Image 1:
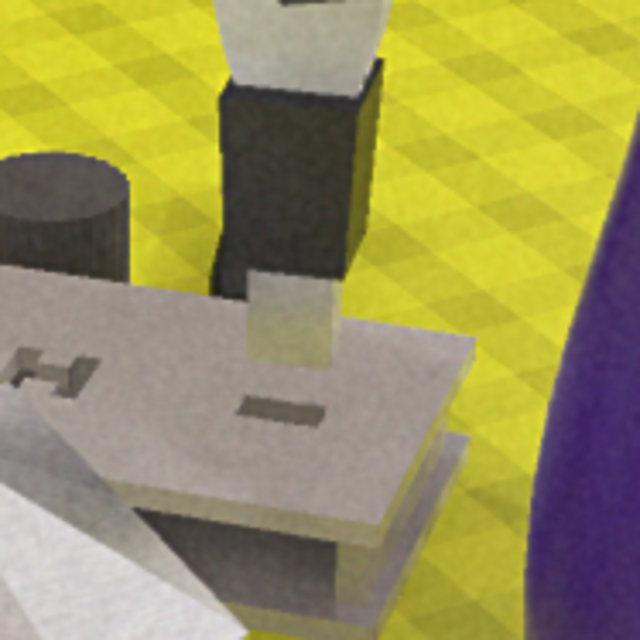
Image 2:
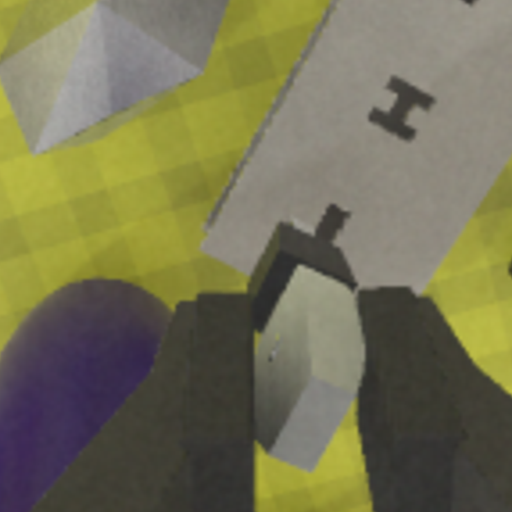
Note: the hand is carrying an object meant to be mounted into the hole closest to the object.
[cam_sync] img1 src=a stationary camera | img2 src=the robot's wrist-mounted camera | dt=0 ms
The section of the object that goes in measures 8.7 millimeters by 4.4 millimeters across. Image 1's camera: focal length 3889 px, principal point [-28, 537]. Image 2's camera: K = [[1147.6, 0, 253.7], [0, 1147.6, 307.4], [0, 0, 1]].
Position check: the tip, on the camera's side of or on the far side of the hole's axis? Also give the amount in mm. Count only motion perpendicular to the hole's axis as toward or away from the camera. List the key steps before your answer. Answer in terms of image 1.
Image 1: tip at [292, 356], hole at [281, 410]
Image 2: tip at [292, 241], hole at [329, 228]
Let g be the gap along the axis, d the offset away from image 1's camera, and s the offset to the right in image 1
s ≈ 1.0 mm
In image 1 it looks 5.6 mm out along the axis: 0.87 g + 0.49 d = 5.6
In image 2 it looks -7.0 mm across the axis (right is positive): 0.89 d - 0.45 s = -7.0
Solving: g = 10.6 mm, d = -7.4 mm
So: camera's side, 7.4 mm
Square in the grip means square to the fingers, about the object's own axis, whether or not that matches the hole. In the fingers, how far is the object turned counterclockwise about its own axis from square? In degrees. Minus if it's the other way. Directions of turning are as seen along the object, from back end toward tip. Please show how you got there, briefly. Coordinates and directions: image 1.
Across its tip, its midline runs from [252, 351] to [332, 361]
Square in the fingers, that would run from [253, 360] to [331, 352]
So it's rolled about 27° clockwise
So: -27
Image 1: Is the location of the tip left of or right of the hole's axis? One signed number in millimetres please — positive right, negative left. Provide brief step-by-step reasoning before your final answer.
Tip at [292, 356], hole at [281, 410]
Gap along the axis ≈ 10.6 mm
Pushed straight in, it lands at [289, 445]
Its miss has a component of 9.3 px right
Scale that way ≈ 9.64 px/mm
Offset = 9.3 / 9.64 = 1.0 mm
So: 1.0
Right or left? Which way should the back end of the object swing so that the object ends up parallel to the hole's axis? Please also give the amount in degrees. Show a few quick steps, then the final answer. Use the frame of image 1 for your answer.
Tip at [292, 356]
30 mm back along its center line: [302, 88]
If it were straight, that would be at [302, 88]
The difference has a component of 0.0 px right
At about 10.25 px/mm, that's 0.0 / 10.25 = 0.0 mm
Its back end leans asin(0.0 / 30) = 0° that way
So: 0°
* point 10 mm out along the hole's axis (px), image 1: [284, 326]
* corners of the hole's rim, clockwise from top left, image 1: [246, 393], [328, 406], [316, 427], [234, 413]
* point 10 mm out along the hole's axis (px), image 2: [332, 245]
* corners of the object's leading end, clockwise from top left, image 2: [291, 217], [312, 226], [292, 266], [271, 256]
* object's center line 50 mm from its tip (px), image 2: [304, 354]
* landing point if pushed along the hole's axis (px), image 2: [290, 224]
